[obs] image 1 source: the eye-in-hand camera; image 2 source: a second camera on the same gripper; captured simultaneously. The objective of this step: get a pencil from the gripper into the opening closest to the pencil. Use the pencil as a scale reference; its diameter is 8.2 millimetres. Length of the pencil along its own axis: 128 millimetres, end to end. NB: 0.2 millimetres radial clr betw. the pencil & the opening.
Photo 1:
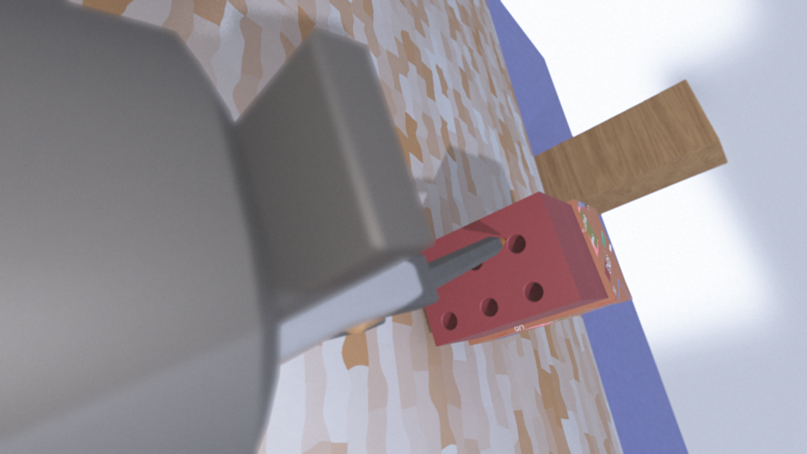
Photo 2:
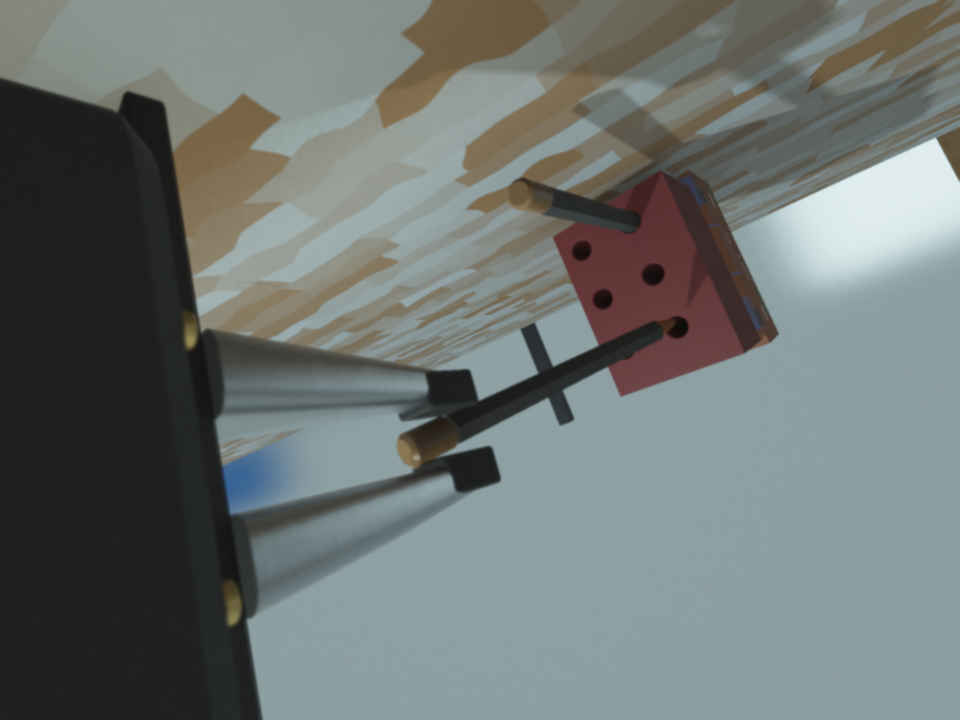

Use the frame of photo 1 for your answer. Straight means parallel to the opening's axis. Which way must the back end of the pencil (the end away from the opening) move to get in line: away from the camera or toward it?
Away from the camera
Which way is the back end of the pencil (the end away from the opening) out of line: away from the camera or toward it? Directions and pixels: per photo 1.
Toward it
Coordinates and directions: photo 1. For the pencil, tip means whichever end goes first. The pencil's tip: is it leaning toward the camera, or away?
away
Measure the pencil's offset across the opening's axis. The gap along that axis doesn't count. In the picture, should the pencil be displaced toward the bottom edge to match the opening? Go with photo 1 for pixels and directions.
Yes
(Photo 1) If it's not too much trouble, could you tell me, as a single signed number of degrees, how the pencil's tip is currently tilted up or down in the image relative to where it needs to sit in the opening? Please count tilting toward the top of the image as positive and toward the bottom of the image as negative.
+10.4°
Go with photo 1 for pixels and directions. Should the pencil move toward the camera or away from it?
toward
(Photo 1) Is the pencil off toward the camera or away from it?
away
